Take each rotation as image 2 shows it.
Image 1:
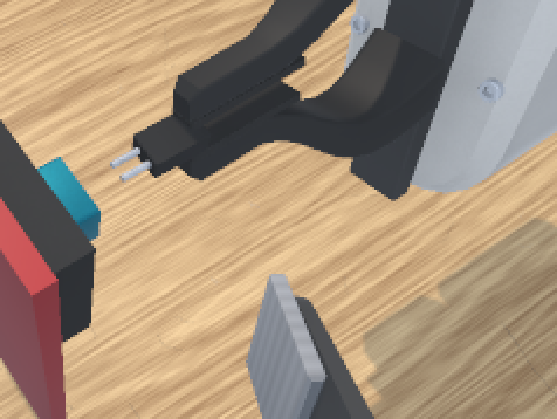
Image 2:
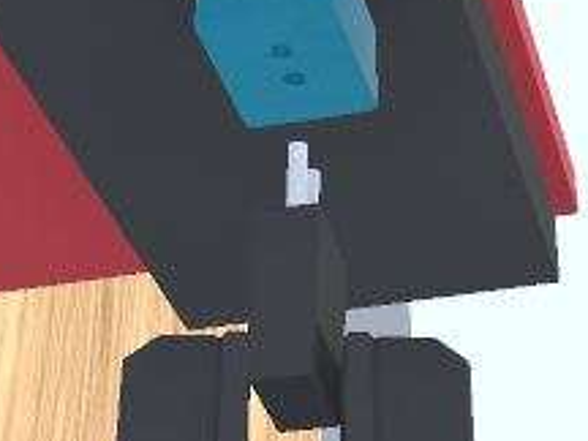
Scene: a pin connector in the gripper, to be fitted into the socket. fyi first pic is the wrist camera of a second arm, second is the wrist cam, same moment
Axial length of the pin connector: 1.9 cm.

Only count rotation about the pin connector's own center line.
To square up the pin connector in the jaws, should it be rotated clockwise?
yes
